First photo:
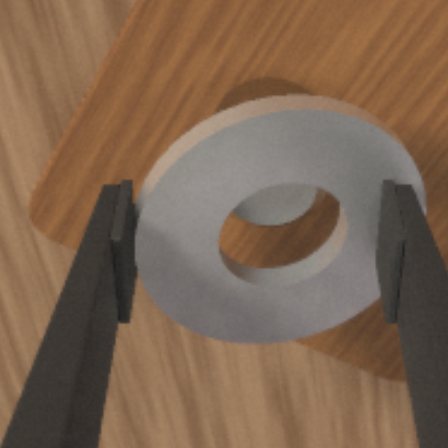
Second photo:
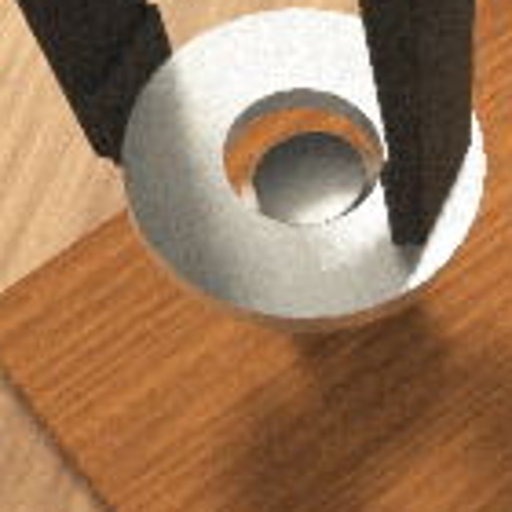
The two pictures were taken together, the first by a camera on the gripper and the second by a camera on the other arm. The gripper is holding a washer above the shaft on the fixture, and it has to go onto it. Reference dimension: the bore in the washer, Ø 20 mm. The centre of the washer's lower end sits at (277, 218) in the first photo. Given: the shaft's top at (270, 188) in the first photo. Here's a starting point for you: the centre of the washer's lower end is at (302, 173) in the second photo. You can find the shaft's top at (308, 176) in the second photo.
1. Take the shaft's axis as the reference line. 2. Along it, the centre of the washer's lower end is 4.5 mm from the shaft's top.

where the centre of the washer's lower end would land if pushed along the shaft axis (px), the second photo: (308, 194)

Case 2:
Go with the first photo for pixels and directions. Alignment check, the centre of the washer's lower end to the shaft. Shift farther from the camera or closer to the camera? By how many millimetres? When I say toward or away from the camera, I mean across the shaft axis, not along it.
closer, 2.7 mm
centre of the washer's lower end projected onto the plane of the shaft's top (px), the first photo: (276, 201)
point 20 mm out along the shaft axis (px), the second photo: (283, 77)
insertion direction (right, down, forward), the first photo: [0.00, -0.56, 0.83]

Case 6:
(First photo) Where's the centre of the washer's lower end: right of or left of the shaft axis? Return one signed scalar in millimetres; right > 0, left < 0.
1.0

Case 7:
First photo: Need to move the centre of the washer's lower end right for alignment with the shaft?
no
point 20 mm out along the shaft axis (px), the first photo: (272, 271)
